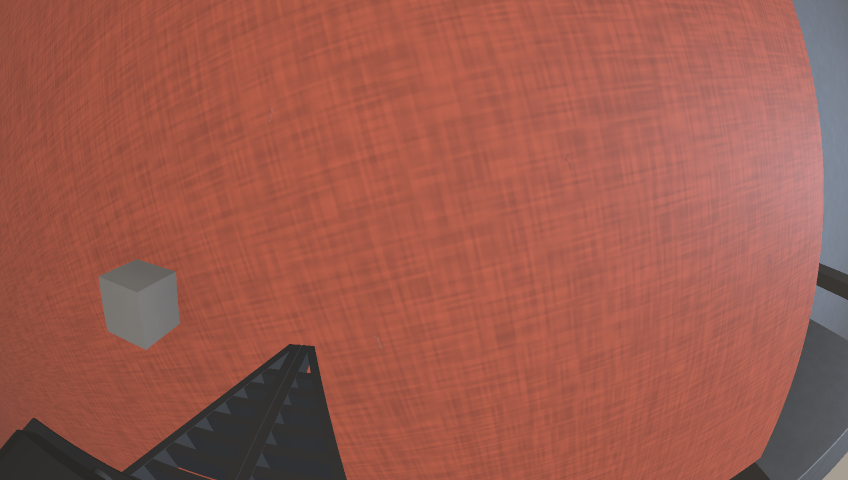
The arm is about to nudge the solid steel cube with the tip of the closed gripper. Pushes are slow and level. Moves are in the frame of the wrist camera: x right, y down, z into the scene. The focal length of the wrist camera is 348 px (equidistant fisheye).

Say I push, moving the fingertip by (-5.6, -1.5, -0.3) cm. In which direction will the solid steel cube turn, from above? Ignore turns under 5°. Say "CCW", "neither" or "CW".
CCW

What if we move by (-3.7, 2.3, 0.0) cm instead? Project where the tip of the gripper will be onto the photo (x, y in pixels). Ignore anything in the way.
(213, 400)
